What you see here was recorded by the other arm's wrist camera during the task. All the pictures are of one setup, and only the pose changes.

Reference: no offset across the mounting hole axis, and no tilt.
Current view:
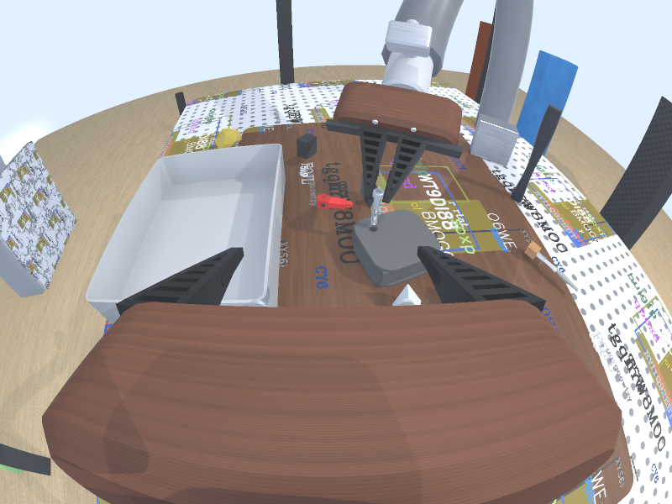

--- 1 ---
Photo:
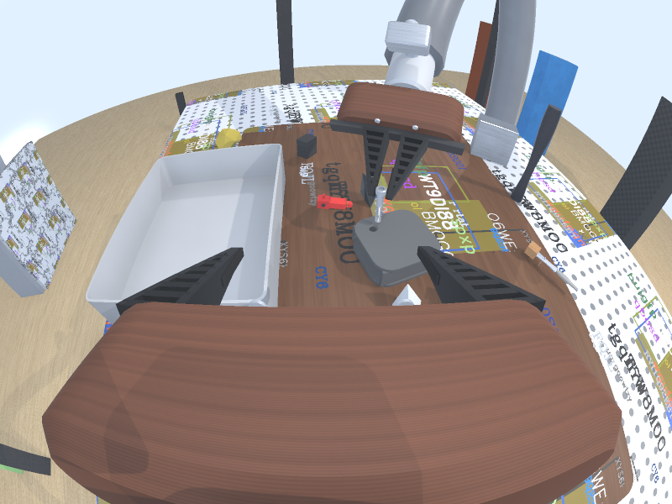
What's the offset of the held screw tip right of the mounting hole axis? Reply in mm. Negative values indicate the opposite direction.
3.4

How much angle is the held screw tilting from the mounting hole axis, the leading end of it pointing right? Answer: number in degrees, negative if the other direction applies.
2

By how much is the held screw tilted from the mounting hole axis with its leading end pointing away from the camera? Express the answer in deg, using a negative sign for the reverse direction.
-1

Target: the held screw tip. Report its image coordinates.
[377, 220]

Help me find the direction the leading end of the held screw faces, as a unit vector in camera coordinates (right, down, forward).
[0.02, 0.66, 0.75]

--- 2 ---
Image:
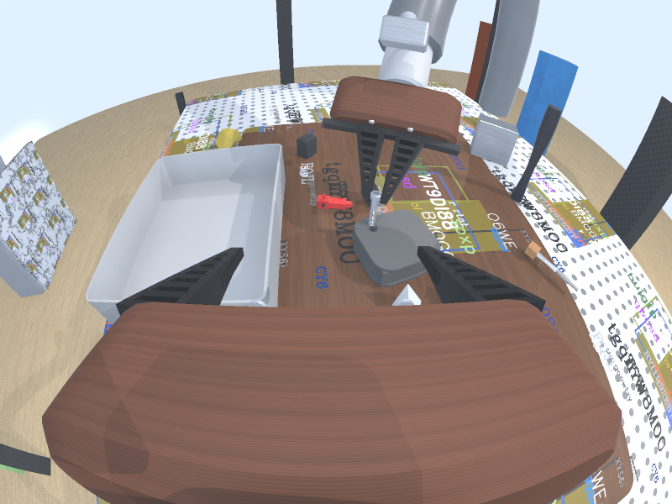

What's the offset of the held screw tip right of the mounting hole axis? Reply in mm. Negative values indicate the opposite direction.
-1.9

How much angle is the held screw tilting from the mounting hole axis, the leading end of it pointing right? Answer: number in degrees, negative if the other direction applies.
0

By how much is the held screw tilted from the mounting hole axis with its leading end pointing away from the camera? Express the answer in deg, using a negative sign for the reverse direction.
0

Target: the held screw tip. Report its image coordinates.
[371, 224]

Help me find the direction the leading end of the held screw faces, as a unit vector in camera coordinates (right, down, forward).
[-0.02, 0.64, 0.77]

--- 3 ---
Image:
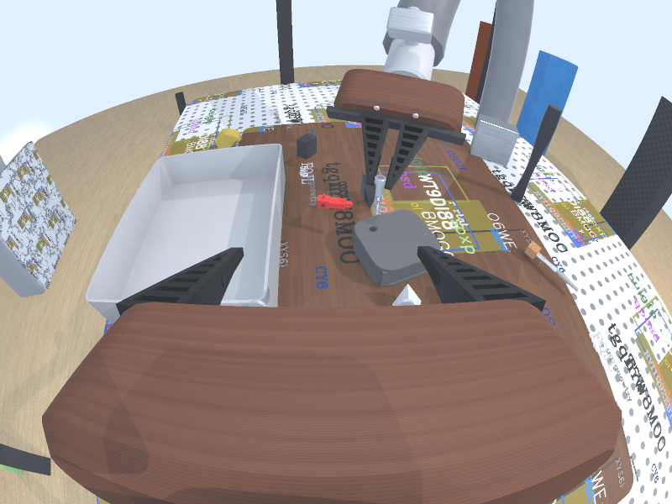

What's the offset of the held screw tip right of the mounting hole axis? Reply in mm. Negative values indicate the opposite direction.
1.0

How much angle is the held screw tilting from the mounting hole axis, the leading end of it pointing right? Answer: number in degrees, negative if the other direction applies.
2

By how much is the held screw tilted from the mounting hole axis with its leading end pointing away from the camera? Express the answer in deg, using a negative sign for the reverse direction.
-2

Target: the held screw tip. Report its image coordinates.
[376, 212]

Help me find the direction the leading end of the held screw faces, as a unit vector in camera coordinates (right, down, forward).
[0.01, 0.67, 0.74]

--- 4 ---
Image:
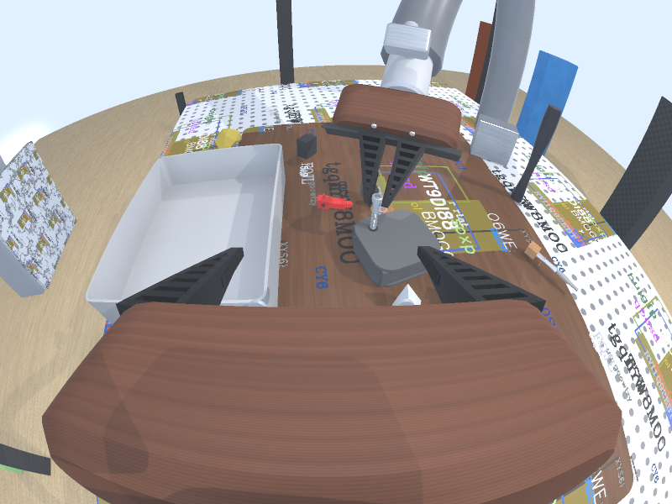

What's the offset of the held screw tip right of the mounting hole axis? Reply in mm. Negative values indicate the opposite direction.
0.0

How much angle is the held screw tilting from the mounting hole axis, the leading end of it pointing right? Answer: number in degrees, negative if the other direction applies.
0

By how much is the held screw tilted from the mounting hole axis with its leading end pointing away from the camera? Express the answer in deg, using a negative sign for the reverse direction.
0

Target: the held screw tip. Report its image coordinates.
[373, 227]

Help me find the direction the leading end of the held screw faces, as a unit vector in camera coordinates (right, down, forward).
[-0.01, 0.64, 0.76]

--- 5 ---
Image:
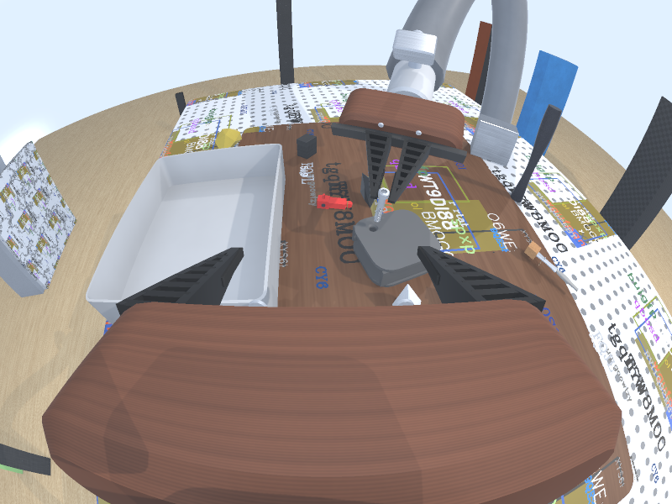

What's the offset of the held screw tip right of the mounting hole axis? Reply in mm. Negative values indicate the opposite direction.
2.4

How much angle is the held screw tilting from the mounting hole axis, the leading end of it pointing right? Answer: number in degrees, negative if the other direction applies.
-4

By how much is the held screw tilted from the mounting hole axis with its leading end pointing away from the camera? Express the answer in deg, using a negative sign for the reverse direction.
7

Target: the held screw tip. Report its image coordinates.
[376, 219]

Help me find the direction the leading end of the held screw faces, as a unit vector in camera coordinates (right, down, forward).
[-0.05, 0.54, 0.84]

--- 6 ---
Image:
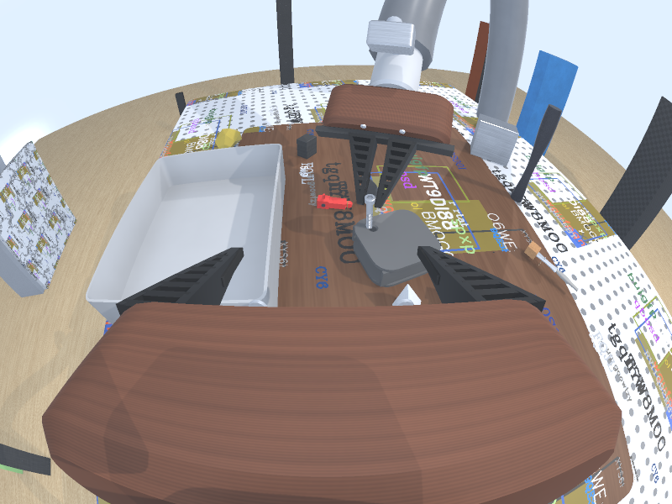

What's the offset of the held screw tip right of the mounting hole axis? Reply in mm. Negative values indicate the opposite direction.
-3.7

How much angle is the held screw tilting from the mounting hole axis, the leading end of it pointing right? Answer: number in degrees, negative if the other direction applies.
4

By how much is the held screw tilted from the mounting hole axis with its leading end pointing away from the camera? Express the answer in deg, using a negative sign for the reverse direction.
4

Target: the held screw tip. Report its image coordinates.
[369, 226]

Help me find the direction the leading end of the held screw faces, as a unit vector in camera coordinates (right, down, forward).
[0.07, 0.60, 0.80]

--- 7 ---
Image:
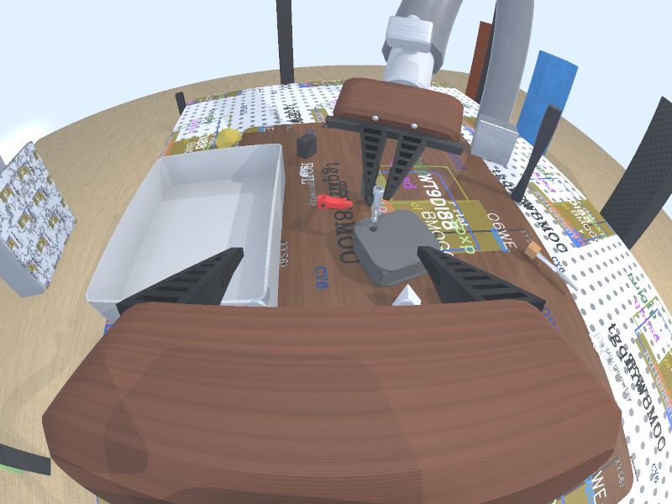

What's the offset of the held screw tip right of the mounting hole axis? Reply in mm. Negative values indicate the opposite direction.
0.1

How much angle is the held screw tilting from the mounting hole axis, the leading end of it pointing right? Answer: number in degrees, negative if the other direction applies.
0

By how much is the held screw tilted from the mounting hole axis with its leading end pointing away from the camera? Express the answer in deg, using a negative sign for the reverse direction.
2

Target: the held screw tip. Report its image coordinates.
[374, 219]

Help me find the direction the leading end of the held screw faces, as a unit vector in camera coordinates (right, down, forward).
[0.00, 0.61, 0.79]
